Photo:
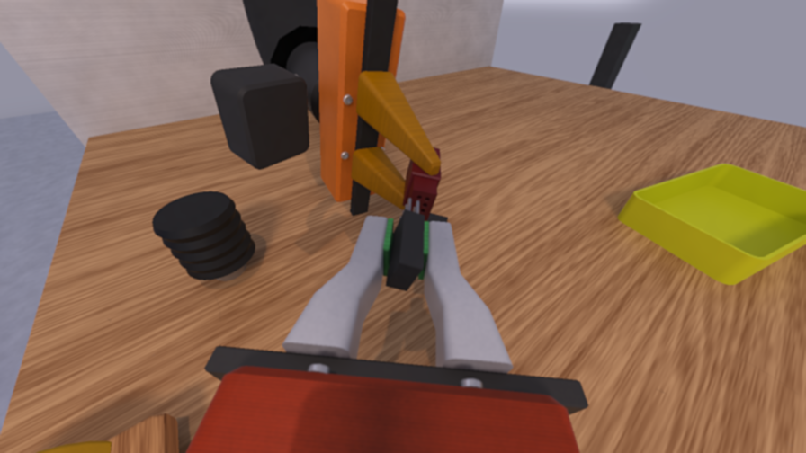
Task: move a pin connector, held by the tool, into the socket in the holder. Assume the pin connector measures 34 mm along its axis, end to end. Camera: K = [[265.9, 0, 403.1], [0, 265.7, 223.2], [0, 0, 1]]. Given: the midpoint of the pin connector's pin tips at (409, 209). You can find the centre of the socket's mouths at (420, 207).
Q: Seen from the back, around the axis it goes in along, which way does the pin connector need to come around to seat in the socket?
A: Counterclockwise
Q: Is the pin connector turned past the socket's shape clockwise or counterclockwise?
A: clockwise
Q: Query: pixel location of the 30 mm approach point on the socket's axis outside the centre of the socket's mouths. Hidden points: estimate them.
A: (417, 261)
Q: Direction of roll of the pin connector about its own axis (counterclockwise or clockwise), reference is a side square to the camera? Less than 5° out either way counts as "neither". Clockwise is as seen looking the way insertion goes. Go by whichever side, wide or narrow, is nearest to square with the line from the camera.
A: Clockwise
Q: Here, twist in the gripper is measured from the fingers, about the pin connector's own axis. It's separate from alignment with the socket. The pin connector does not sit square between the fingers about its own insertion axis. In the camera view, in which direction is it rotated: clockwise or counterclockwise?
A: Clockwise
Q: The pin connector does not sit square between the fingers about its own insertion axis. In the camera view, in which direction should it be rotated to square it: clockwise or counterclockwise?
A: Counterclockwise
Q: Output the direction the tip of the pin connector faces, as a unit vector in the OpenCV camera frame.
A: [0.07, -0.70, 0.71]
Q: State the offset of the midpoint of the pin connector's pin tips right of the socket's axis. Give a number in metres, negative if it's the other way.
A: -0.0046
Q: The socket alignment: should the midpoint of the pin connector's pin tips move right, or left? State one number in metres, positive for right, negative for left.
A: 0.0046
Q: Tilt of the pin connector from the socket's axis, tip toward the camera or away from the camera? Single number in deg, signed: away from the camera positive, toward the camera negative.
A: 0
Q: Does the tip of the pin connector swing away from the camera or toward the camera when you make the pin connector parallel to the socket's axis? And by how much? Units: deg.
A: 0°
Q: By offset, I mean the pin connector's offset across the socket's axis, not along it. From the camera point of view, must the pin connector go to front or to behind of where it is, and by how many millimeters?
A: To behind, 3.4 mm
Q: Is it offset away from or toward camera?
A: Toward
